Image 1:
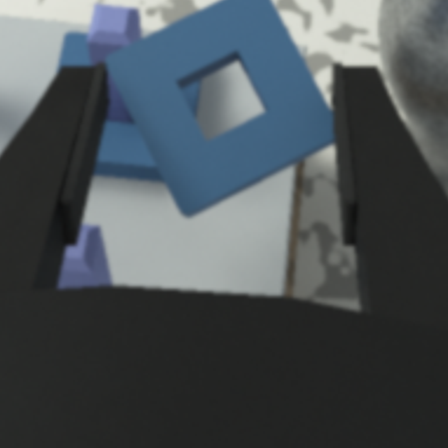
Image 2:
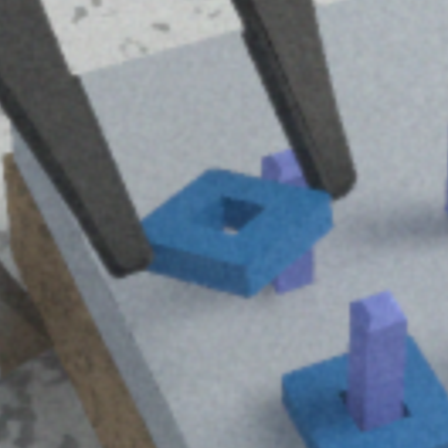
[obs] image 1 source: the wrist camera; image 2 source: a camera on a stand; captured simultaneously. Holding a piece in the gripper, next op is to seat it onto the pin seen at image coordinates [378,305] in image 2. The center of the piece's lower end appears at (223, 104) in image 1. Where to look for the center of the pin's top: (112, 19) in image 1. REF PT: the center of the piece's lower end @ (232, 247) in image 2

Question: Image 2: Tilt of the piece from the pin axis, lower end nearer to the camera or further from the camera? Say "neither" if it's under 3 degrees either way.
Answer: Nearer
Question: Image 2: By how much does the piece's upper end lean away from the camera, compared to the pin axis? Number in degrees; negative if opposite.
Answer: 16
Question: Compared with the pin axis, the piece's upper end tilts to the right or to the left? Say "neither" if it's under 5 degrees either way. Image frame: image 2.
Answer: Left
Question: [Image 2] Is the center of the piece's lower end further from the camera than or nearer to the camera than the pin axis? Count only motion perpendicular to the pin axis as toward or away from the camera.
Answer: Further
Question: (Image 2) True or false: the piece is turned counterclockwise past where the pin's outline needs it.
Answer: True
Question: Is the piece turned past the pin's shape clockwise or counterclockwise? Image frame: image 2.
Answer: counterclockwise
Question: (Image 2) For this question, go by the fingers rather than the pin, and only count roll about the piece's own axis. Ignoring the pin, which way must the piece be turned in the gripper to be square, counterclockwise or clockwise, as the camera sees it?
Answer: It must be turned clockwise in the gripper.
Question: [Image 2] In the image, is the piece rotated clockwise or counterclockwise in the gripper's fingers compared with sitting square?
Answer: counterclockwise
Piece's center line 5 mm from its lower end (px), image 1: (222, 95)
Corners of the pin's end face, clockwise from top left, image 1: (101, 6), (128, 9), (124, 32), (96, 30)
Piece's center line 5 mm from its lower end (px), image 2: (228, 216)
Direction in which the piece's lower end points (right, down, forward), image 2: [0.09, 0.92, 0.39]
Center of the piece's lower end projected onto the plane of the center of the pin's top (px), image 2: (232, 272)
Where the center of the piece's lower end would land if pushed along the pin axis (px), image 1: (223, 123)
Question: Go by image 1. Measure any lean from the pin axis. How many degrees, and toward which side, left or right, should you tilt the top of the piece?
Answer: 4 degrees, right
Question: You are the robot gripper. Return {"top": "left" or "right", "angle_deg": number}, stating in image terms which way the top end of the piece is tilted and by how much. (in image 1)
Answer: {"top": "left", "angle_deg": 4}
